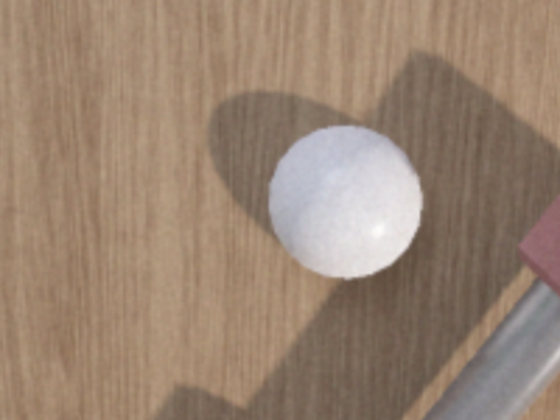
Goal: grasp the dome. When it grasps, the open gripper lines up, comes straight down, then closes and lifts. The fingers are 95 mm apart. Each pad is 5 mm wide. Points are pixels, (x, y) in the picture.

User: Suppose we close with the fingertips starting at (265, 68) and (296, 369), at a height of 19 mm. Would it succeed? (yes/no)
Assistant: no
